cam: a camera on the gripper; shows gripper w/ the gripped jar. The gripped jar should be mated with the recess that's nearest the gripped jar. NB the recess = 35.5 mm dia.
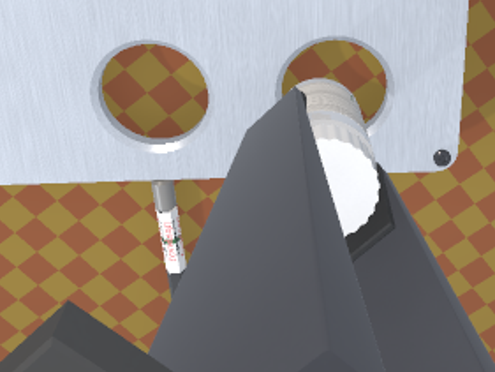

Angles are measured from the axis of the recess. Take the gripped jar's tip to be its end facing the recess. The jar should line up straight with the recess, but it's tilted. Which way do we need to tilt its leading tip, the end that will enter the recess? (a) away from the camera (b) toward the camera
b
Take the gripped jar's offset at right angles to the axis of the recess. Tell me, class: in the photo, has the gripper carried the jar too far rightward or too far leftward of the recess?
It has carried it too far leftward.
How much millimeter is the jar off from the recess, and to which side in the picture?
6.0 mm to the left
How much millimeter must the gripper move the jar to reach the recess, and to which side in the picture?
6.0 mm to the right
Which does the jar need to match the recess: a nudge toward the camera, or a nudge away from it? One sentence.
It needs a nudge toward the camera.
